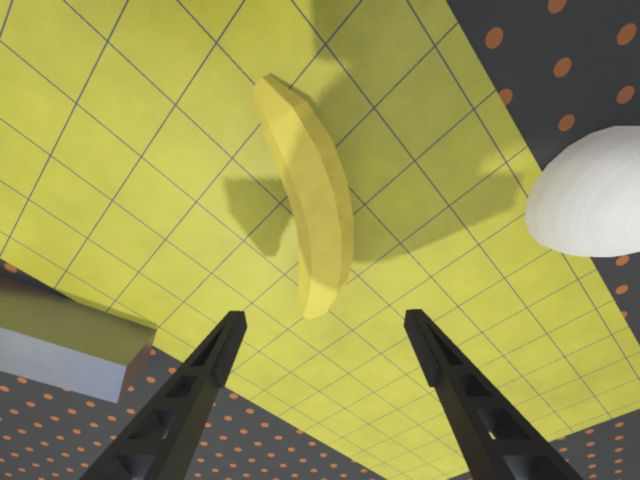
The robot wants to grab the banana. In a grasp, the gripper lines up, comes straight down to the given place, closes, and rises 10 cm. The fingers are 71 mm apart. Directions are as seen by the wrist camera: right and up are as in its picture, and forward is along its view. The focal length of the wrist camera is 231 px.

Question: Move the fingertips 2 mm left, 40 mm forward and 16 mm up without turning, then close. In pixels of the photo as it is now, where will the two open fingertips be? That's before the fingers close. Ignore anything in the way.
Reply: [264, 271] and [378, 270]

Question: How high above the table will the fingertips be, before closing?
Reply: 4 mm

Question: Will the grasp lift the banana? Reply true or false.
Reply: true

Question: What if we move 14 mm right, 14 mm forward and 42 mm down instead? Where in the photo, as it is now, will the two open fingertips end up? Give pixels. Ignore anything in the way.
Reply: [282, 389] and [421, 389]

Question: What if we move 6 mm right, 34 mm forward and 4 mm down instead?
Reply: [274, 306] and [393, 305]
